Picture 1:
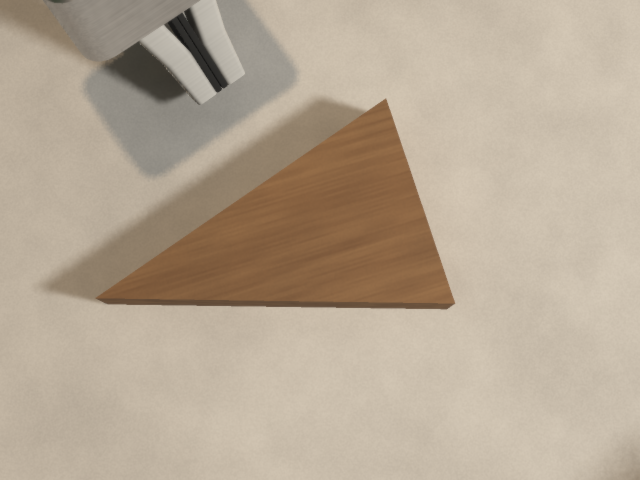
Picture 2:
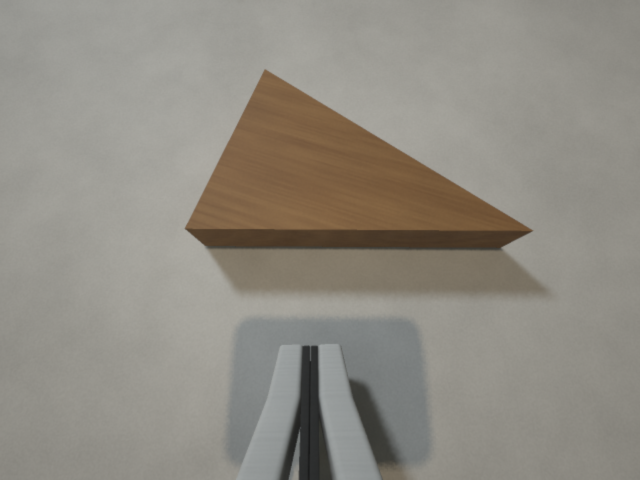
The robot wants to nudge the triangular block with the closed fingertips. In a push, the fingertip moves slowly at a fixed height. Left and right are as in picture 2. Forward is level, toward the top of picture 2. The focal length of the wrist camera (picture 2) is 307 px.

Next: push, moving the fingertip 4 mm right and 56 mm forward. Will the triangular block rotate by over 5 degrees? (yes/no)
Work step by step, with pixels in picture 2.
The push goes from [310, 356] to [322, 202].
In picture 2, it goes mostly up.
The center of mass is at [323, 182].
The push's line passes through the center of mass.
Pushing up, through the center of mass, slides it with almost no turn.
Answer: no
